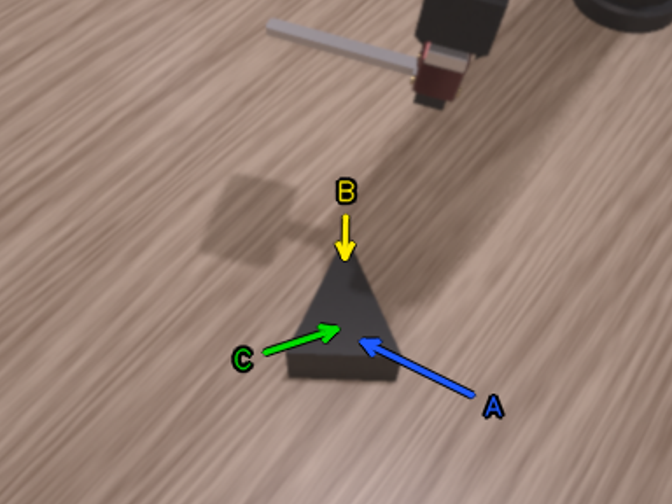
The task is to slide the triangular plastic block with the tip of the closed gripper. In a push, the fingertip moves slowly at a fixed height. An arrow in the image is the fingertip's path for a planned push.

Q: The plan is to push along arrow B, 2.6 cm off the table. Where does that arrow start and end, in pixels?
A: From (345, 216) to (345, 257)

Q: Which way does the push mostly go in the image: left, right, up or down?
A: down

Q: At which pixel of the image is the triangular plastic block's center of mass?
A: (343, 325)

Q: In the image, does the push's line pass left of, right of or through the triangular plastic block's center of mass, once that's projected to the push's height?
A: Through it

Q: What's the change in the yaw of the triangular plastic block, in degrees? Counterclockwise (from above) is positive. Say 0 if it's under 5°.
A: 0
